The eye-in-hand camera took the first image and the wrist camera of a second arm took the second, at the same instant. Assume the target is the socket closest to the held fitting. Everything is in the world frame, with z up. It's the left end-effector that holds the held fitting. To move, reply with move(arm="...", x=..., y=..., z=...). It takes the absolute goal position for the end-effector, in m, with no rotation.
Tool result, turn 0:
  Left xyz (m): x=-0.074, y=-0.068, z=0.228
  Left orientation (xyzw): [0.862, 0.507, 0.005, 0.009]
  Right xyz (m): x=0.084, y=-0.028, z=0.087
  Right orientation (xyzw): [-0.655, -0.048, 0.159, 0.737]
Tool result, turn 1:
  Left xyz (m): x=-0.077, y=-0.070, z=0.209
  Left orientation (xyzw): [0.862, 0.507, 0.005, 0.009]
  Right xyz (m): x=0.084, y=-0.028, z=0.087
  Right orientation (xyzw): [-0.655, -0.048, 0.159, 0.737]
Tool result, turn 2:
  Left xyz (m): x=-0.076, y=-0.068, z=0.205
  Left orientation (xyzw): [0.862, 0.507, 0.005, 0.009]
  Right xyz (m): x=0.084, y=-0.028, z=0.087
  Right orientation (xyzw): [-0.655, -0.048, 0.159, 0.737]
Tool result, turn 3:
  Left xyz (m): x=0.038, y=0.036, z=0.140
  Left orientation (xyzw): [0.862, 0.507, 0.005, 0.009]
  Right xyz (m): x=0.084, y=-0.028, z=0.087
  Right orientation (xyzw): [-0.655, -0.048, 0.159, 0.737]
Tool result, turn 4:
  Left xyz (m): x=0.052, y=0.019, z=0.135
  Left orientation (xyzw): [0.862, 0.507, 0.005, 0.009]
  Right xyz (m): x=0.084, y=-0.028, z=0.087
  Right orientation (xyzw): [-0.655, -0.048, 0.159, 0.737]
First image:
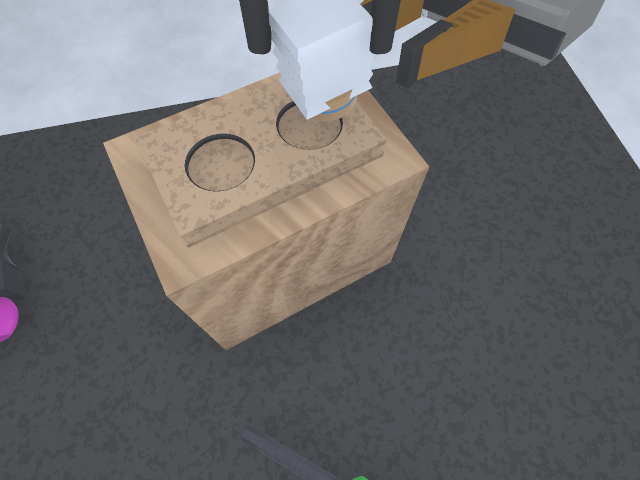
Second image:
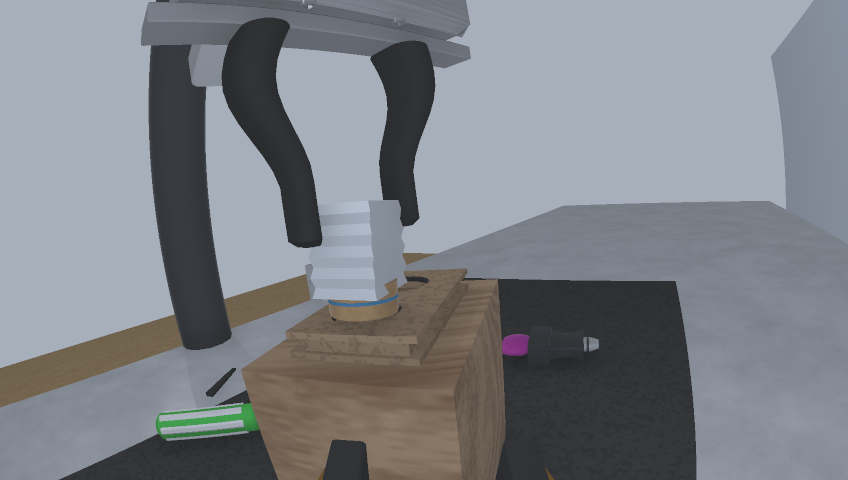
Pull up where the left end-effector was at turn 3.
x=0.038, y=0.036, z=0.140

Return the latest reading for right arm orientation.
[-0.655, -0.048, 0.159, 0.737]

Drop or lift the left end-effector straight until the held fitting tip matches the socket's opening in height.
move(arm="left", x=0.052, y=0.019, z=0.131)
